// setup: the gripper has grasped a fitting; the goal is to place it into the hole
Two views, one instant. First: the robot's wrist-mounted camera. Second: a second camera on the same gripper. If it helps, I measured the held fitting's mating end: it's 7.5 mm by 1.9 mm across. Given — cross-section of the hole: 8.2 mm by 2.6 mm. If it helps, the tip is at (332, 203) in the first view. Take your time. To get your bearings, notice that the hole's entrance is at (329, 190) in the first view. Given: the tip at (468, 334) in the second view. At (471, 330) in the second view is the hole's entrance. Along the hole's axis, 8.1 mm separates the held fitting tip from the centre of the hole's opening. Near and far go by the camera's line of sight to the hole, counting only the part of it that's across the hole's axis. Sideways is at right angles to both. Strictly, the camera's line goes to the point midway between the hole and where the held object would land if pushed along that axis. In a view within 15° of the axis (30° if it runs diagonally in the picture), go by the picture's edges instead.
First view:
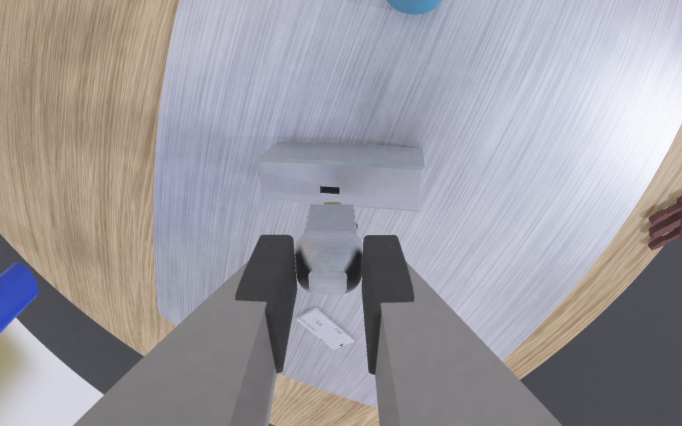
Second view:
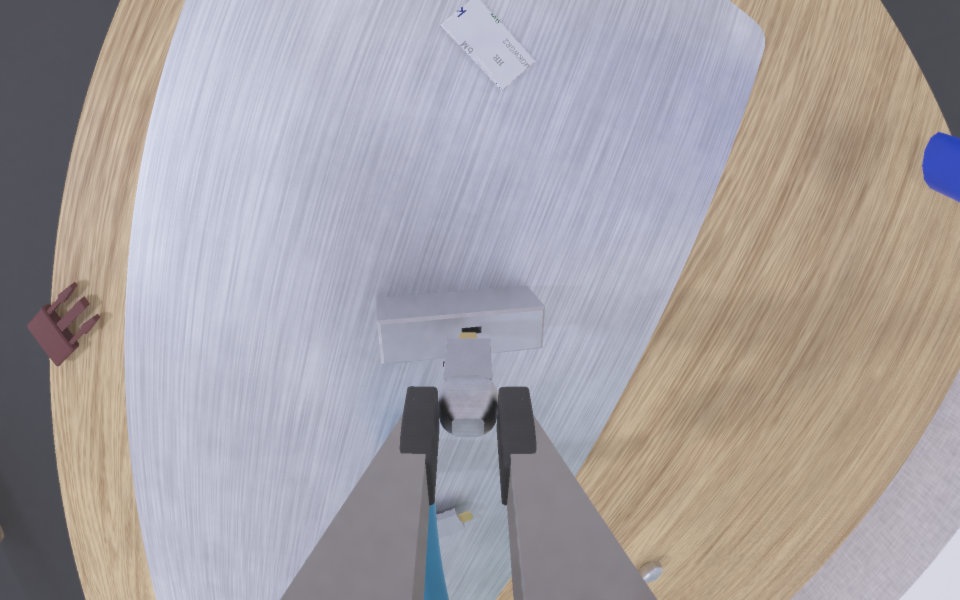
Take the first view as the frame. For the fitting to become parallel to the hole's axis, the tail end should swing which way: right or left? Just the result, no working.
Left
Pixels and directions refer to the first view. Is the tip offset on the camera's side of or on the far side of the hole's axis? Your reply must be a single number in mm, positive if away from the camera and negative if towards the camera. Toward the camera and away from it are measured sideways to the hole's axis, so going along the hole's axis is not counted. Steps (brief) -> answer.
The first view: tip at (332, 203), hole at (329, 190)
The second view: tip at (468, 334), hole at (471, 330)
Let g be the gap along the axis, d the offset away from the first view's camera, and s the offset to the right in the first view
s ≈ 3.8 mm
In the first view it looks 4.6 mm out along the axis: 0.47 g + 0.88 d - 0.02 s = 4.6
In the second view it looks 0.8 mm out along the axis: 0.47 g - 0.61 d - 0.64 s = 0.8
Solving: g = 8.1 mm, d = 1.0 mm
=> 1.0
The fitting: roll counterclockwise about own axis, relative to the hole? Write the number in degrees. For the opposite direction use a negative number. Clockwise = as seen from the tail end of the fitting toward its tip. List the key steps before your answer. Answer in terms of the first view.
Across its tip, its midline runs from (325, 203) to (339, 203)
Matched to the hole, that would run from (325, 203) to (339, 203)
So it's rolled about 0°
=> 0
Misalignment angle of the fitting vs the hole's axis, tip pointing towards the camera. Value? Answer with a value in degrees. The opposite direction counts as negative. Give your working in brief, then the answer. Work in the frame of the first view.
Tip at (332, 203)
50 mm back along its center line: (328, 267)
If it were straight, that would be at (298, 277)
The difference has a component of 20.1 px towards the camera
At about 2.47 px/mm, that's 20.1 / 2.47 = 8.1 mm
Its tail end leans asin(8.1 / 50) = 9° that way, so its tip points away from the camera
=> -9
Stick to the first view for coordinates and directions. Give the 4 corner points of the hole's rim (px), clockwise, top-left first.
(320, 186), (338, 188), (338, 193), (321, 192)
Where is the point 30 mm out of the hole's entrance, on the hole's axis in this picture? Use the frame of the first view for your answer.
(312, 223)
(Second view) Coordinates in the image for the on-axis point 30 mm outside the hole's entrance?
(486, 363)
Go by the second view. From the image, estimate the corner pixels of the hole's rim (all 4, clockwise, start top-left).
(462, 328), (480, 327), (480, 332), (462, 334)
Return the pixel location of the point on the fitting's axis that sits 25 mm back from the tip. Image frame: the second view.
(468, 368)
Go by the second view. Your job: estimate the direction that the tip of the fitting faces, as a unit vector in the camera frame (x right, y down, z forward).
[-0.02, -0.46, 0.89]
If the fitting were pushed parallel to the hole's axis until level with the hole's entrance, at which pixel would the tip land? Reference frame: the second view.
(464, 326)
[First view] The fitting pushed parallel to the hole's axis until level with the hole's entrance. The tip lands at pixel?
(336, 195)
